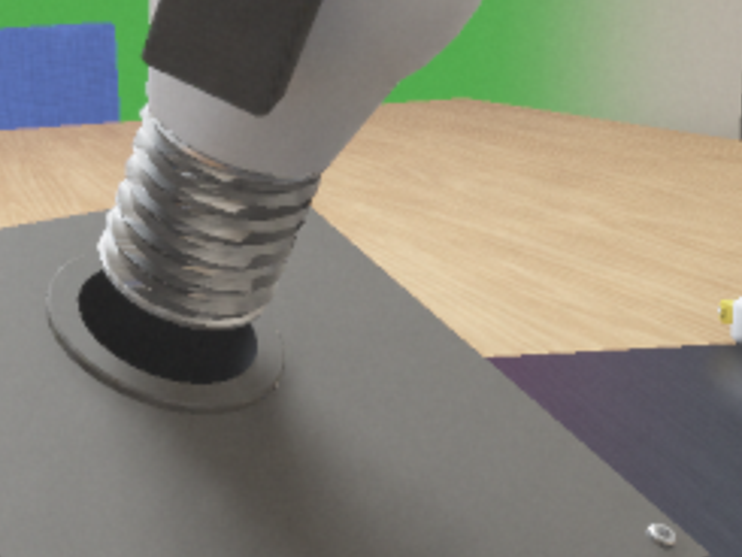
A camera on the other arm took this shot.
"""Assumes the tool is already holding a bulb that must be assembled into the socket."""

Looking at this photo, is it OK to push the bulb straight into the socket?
Yes. It's lined up and straight, so push it straight in.

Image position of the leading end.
(183, 276)

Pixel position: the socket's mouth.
(168, 321)

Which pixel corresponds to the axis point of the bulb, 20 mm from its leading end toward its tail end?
(228, 157)

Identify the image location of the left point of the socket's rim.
(81, 287)

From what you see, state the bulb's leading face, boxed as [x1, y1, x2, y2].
[103, 227, 261, 329]

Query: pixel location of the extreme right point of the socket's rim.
(256, 354)

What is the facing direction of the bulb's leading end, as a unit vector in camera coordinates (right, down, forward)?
[-0.27, 0.74, 0.61]

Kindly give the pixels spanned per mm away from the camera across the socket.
3.9

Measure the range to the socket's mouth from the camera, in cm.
20.0 cm

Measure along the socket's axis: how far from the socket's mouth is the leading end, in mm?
8.0 mm

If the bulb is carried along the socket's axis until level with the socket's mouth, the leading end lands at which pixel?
(166, 320)
